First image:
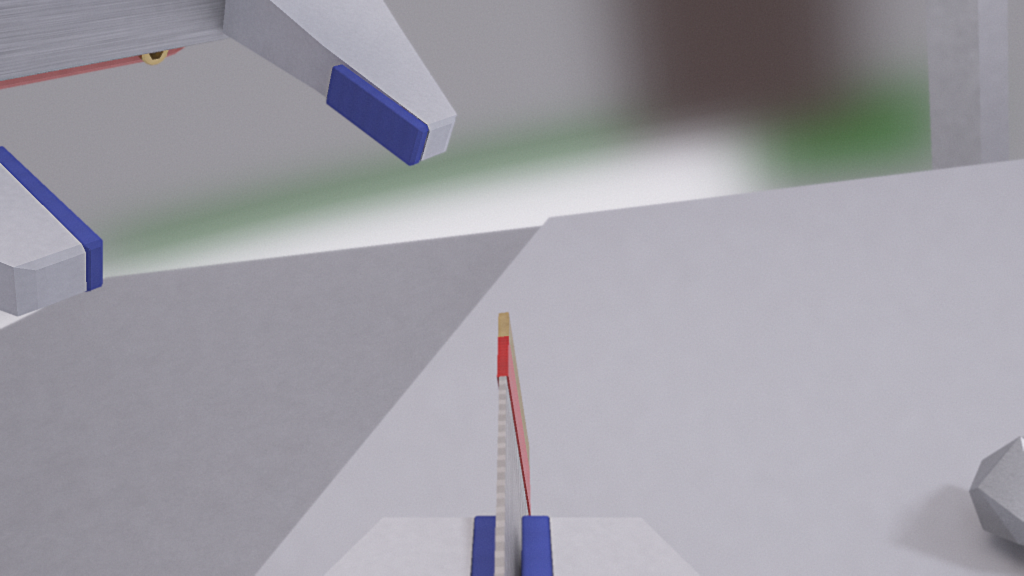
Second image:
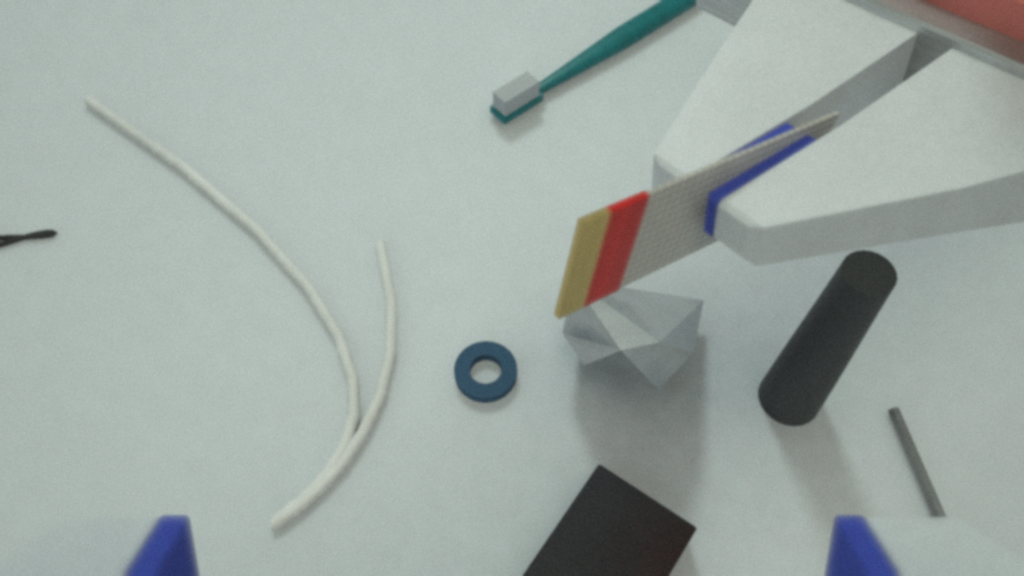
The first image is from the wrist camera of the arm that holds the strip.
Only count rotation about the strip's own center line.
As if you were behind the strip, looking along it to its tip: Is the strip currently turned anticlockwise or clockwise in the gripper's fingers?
Anticlockwise

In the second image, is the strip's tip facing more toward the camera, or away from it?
Toward

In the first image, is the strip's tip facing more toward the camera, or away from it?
Away
